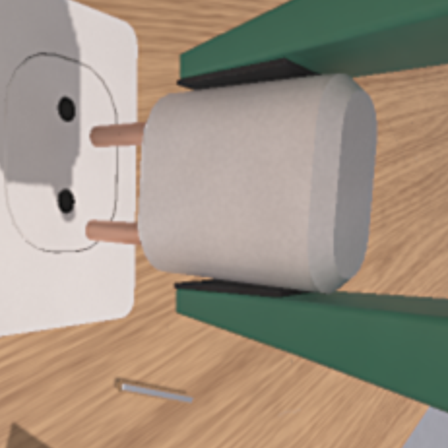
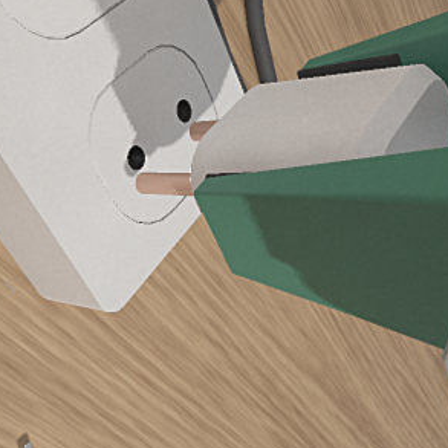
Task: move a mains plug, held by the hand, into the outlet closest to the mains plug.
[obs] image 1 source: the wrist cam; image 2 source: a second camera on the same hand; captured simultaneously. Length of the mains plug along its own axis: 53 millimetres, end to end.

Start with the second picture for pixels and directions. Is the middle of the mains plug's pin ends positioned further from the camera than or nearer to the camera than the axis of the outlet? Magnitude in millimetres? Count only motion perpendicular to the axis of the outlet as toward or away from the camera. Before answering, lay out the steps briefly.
The second picture: tip at (169, 156), outlet at (161, 133)
The first picture: tip at (92, 183), outlet at (66, 155)
Let g be the gap along the axis, d the offset away from the second picture's camera, and s the offset downward in the second picture
s ≈ 5.0 mm
In the second picture it looks 1.2 mm out along the axis: 0.72 g + 0.69 d - 0.02 s = 1.2
In the first picture it looks 6.3 mm across the axis (down is positive): -0.76 d + 0.65 s = 6.3
Solving: g = 5.7 mm, d = -4.0 mm
=> 4.0 mm nearer
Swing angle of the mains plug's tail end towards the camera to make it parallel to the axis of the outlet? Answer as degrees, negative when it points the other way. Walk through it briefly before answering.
If it were straight, the mains plug would be seen about 47° from end-on
It's seen about 44° from end-on
Its tail end leans 47 - 44 = 3° nearer to the camera, so its tip points further from the camera
=> -3
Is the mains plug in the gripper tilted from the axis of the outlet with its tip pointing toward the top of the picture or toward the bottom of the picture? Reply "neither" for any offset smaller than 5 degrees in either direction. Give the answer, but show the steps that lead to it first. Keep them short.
Tip at (169, 156)
50 mm back along its center line: (402, 151)
If it were straight, that would be at (408, 141)
The difference has a component of 9.2 px toward the bottom of the picture
At about 6.68 px/mm, that's 9.2 / 6.68 = 1.4 mm
Its tail end leans asin(1.4 / 50) = 2° that way, so its tip points toward the top of the picture
=> neither
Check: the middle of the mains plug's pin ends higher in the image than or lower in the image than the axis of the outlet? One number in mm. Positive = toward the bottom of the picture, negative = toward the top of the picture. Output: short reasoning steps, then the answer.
Tip at (169, 156), outlet at (161, 133)
Gap along the axis ≈ 5.5 mm
Pushed straight in, it lands at (150, 157)
Its miss has a component of 22.9 px toward the bottom of the picture
Scale that way ≈ 4.61 px/mm
Offset = 22.9 / 4.61 = 5.0 mm
=> 5.0
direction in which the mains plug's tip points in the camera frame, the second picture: [-0.69, -0.07, 0.72]
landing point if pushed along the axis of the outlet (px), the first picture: (74, 184)
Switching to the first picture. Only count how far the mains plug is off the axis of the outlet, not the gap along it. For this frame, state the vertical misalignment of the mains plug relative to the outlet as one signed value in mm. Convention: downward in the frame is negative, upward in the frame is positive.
-6.2 mm
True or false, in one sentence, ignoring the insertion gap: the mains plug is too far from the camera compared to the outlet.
True, it is too far from the camera.
